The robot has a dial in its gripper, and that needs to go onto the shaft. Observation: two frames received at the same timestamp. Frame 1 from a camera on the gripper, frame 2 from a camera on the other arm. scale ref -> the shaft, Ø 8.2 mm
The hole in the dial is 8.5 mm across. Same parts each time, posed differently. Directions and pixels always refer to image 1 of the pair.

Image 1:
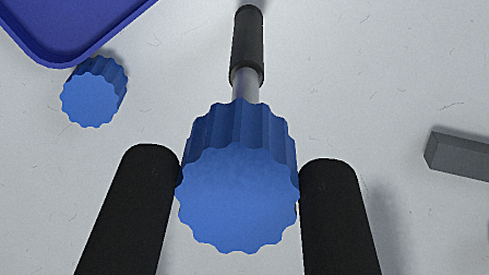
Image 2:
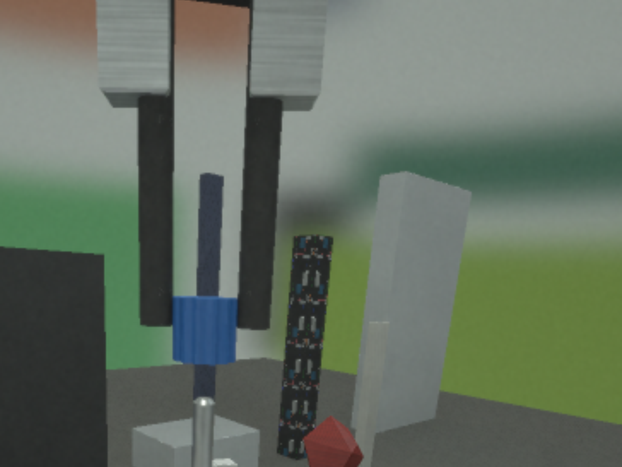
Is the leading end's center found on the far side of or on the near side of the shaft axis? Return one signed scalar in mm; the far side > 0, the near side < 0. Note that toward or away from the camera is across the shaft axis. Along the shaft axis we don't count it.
-9
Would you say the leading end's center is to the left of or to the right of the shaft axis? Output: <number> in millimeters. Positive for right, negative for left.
-1
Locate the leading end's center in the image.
(240, 148)
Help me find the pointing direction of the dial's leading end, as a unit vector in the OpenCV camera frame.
[0.08, -0.28, 0.96]

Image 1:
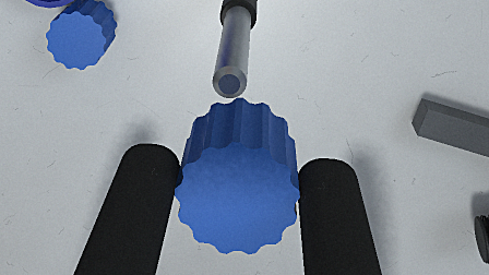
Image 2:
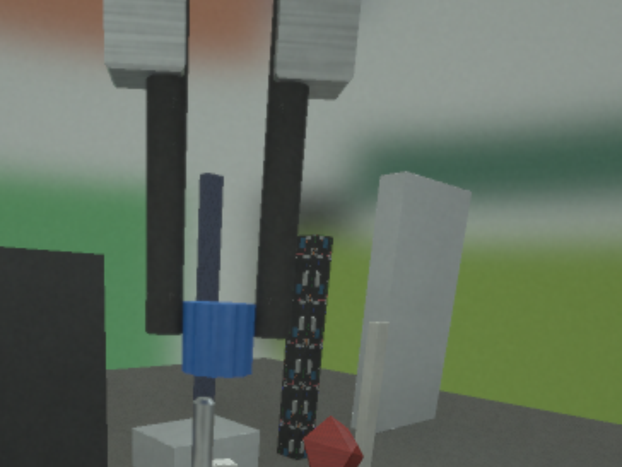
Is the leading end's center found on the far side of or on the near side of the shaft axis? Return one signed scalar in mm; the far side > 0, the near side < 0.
+11
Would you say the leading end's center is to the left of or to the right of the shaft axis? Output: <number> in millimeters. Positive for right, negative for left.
+4
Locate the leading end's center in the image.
(240, 148)
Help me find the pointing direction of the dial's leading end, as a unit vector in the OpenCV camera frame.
[0.08, -0.28, 0.96]

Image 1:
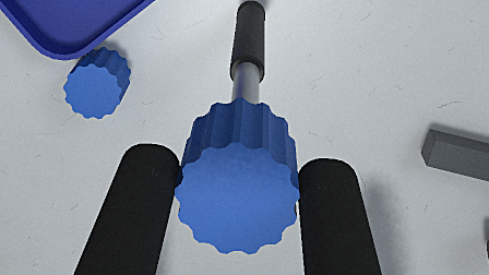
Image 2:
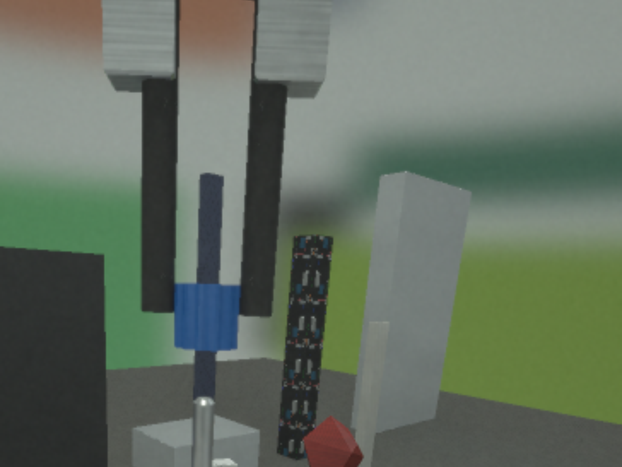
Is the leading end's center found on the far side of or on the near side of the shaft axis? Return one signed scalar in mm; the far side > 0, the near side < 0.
-9
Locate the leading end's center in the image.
(240, 148)
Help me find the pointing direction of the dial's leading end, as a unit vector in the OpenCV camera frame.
[0.08, -0.28, 0.96]

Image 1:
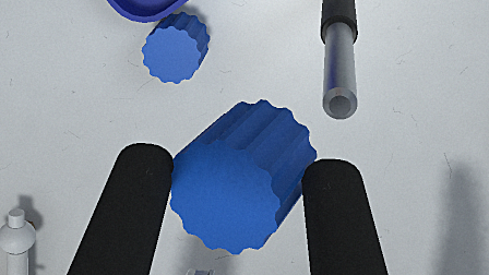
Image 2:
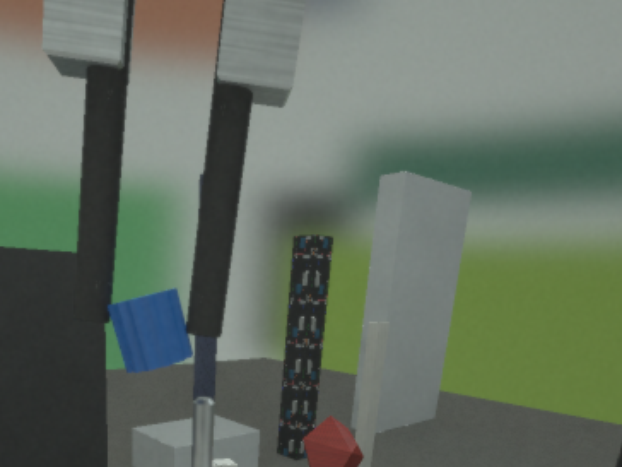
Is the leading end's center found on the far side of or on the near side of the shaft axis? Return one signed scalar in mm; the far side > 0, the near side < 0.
+7
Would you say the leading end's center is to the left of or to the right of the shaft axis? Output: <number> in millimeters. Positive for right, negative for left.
-16
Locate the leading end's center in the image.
(264, 151)
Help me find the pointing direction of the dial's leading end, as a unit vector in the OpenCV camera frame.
[0.43, -0.25, 0.87]
